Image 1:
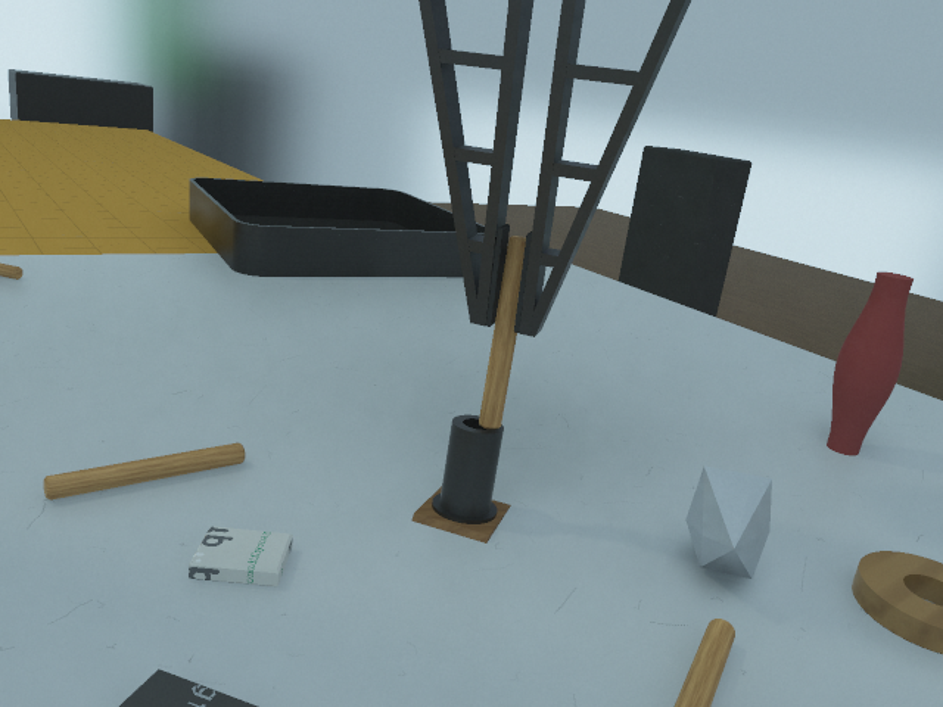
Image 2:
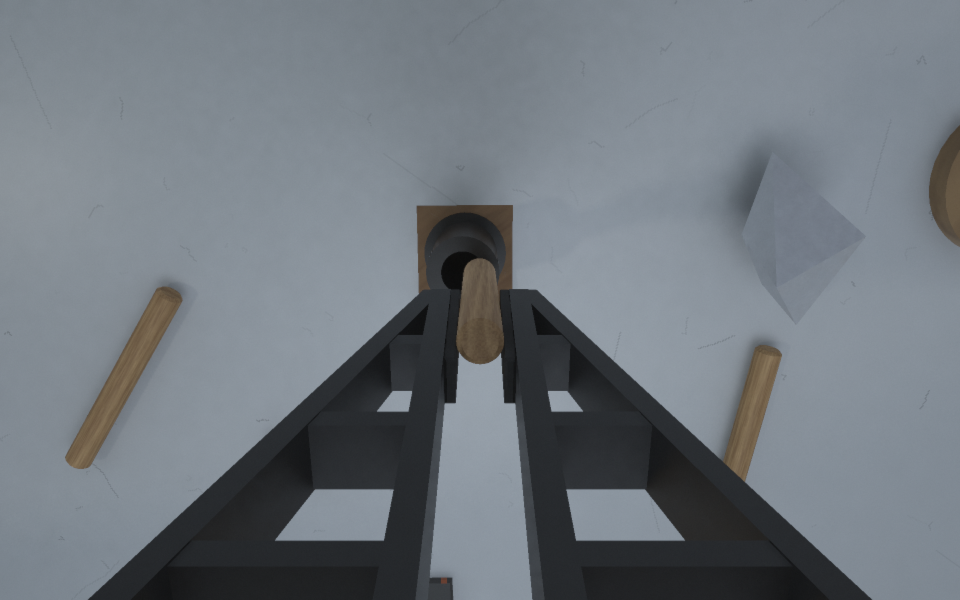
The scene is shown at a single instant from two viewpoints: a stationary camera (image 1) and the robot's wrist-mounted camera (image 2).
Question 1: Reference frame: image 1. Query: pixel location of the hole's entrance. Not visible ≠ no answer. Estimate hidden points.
[478, 424]
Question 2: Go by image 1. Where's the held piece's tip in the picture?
[489, 426]
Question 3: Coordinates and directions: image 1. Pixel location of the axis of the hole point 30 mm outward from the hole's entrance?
[495, 314]
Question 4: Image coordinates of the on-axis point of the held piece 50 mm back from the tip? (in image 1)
[521, 238]
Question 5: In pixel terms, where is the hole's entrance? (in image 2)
[462, 272]
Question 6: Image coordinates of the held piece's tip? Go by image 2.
[479, 273]
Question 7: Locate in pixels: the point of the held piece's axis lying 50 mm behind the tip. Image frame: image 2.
[480, 342]
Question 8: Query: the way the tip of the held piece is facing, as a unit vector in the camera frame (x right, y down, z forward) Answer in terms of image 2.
[0.00, -0.21, 0.98]
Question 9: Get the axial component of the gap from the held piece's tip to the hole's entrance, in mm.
0.2 mm
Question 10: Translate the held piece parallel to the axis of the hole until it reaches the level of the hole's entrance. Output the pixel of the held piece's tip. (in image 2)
[479, 273]
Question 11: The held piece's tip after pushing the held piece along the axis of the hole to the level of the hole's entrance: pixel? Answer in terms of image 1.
[489, 427]
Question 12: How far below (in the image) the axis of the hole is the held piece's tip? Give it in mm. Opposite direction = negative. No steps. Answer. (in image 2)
0.1
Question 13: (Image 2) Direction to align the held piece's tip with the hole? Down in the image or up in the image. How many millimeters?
Up, 0.1 mm
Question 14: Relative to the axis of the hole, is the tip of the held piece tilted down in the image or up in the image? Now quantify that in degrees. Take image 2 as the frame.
0 deg
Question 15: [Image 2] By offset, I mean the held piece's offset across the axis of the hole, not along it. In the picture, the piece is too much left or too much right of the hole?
Too much right
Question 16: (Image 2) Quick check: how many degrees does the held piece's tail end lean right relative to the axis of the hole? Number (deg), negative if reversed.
0
